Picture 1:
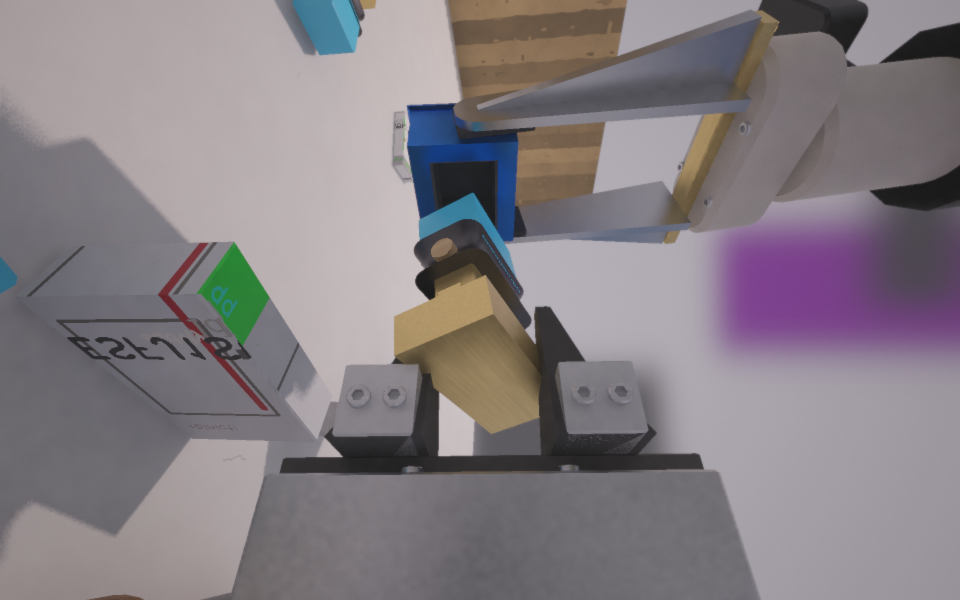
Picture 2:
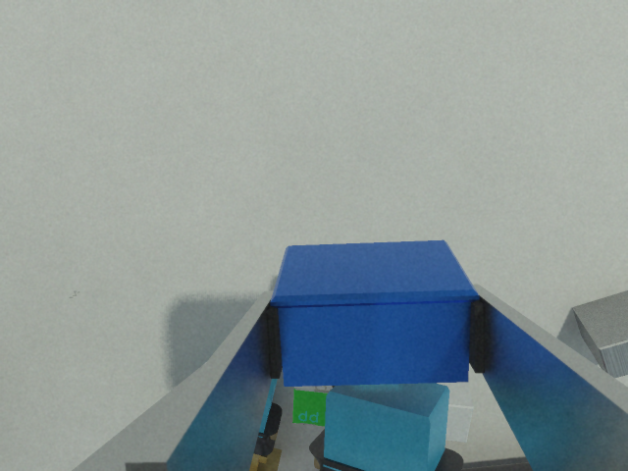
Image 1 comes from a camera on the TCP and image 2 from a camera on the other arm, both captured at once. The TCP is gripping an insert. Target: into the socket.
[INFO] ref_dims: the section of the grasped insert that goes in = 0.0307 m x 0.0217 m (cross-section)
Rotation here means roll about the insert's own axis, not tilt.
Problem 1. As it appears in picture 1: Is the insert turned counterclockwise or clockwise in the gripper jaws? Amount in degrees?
25 deg counterclockwise

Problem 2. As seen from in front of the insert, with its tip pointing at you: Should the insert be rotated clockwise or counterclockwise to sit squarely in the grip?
counterclockwise

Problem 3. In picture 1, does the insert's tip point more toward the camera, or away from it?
away
